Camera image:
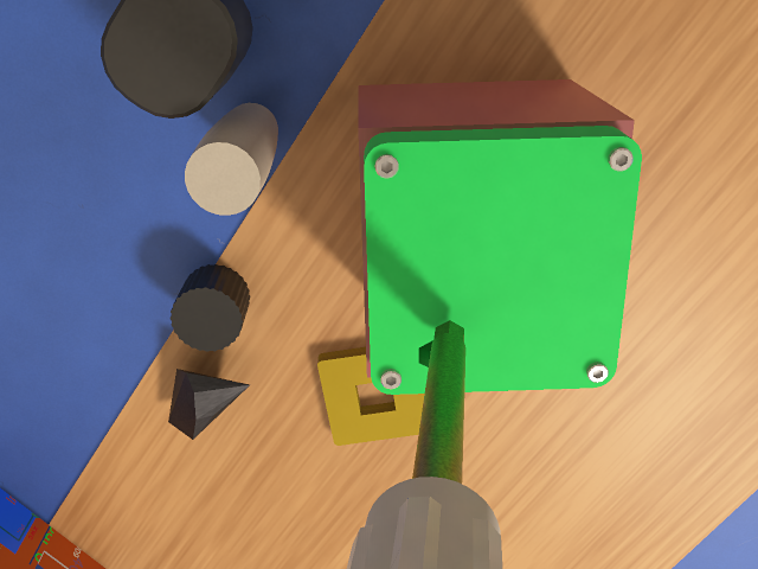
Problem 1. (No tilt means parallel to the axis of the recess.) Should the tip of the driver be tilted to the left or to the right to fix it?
The tip should be tilted to the left.

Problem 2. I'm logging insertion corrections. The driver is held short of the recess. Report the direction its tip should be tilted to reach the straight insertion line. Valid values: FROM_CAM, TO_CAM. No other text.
TO_CAM

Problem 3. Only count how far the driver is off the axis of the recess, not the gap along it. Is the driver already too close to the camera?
Yes

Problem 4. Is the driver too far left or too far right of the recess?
right
